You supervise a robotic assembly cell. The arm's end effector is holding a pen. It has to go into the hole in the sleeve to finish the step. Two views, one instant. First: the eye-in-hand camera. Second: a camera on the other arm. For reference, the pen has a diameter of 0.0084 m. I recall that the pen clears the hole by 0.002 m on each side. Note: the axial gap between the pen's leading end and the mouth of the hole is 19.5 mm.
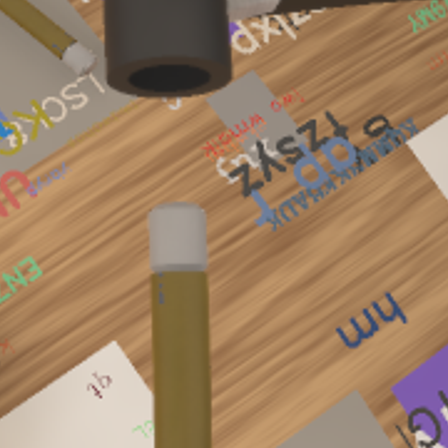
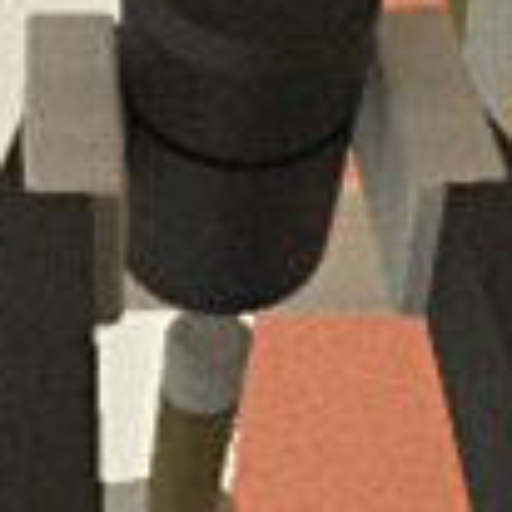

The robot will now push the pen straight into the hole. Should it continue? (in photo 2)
Yes. It's lined up and straight, so guide it straight in.
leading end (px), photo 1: [176, 206]
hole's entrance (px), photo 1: [169, 78]
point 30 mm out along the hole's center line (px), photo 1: [178, 277]
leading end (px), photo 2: [209, 334]
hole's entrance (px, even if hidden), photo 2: [219, 222]
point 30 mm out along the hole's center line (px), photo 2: [196, 382]
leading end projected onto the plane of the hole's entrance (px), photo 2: [225, 224]
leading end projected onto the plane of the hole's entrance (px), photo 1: [170, 79]
